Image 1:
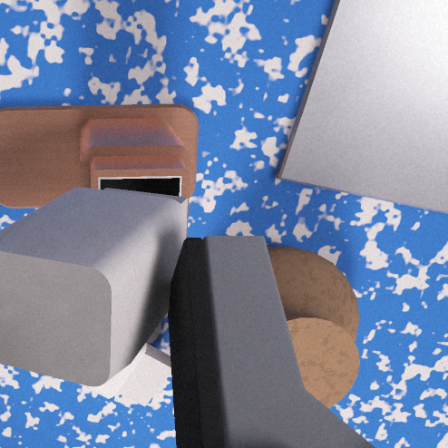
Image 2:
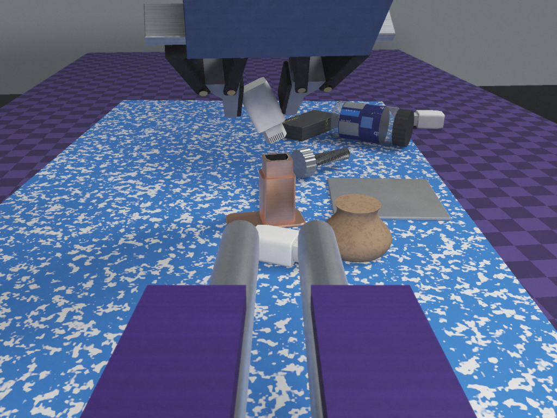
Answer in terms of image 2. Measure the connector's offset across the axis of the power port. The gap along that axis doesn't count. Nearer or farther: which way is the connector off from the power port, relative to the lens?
Farther
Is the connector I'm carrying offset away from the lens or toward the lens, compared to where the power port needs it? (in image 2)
It's offset away from the lens.
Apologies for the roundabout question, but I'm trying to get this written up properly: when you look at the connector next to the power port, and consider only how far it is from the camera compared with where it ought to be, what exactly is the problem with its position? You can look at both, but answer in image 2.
It's too far from the camera
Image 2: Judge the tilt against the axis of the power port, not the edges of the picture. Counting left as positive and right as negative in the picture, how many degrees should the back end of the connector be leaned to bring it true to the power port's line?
-23.9°
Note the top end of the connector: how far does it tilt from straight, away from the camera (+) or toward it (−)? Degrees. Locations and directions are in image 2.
-4.5°
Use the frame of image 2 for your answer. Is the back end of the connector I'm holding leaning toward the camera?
Yes.
